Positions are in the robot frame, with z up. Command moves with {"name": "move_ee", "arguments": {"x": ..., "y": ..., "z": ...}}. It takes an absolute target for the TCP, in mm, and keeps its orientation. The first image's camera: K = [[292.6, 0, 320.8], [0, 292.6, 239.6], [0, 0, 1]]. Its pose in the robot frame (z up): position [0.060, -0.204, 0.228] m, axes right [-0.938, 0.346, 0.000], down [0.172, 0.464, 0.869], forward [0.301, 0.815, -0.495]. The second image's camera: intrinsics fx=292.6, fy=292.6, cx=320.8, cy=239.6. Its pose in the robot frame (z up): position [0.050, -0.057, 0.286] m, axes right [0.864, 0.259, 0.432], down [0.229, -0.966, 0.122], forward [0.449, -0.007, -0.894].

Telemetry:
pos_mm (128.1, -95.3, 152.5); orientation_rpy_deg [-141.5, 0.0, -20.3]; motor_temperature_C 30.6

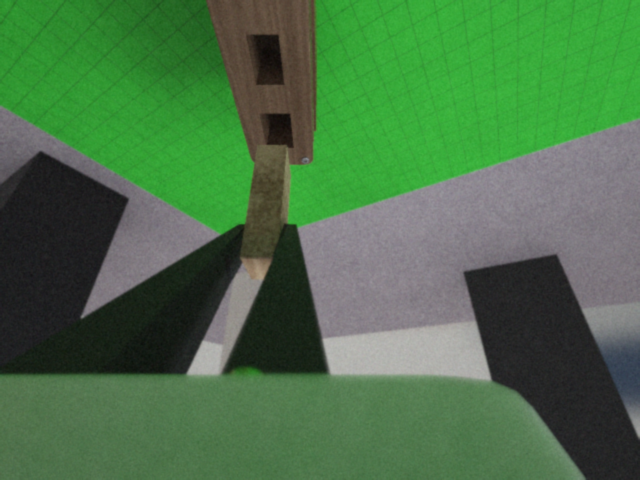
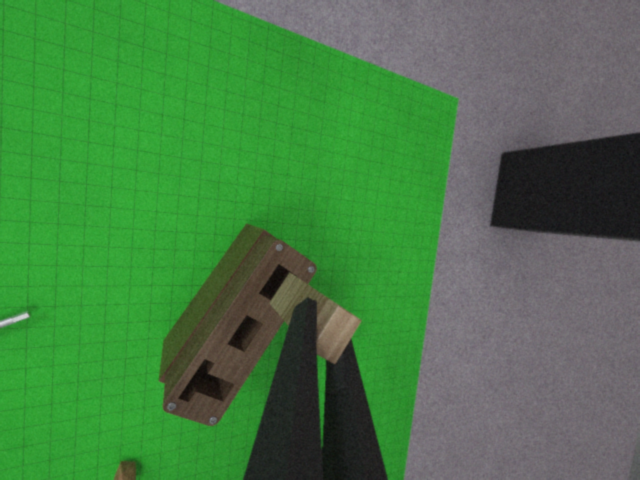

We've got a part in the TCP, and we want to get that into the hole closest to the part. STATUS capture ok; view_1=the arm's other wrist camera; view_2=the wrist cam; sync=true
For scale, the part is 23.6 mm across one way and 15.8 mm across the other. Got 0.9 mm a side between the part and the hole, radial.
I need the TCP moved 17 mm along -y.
{"name": "move_ee", "arguments": {"x": 128.1, "y": -112.3, "z": 152.5}}
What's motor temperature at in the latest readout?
30.6 C
